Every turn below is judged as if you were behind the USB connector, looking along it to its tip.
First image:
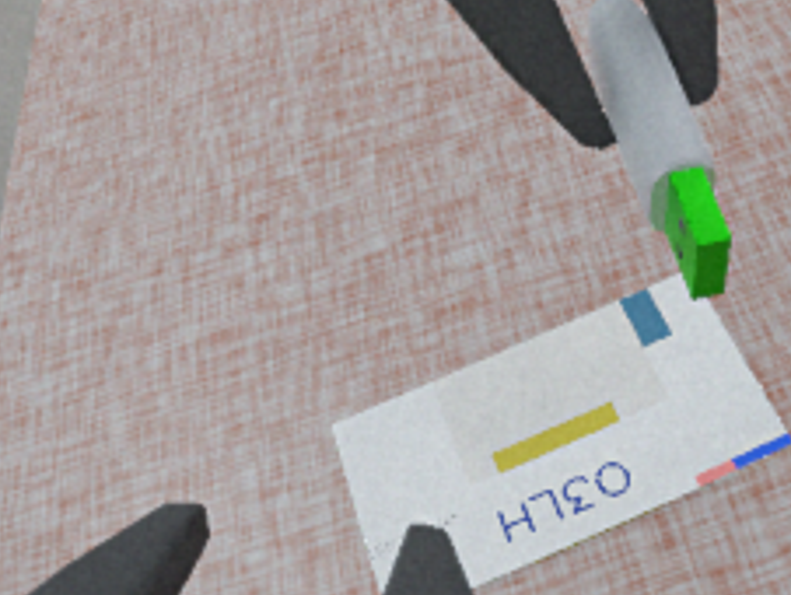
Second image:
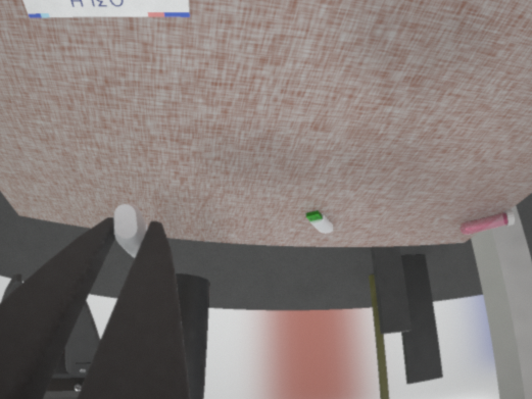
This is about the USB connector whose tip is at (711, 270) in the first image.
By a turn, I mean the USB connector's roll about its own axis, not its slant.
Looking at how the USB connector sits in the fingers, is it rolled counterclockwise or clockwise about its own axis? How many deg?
13° counterclockwise
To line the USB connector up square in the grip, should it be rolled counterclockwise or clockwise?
Clockwise
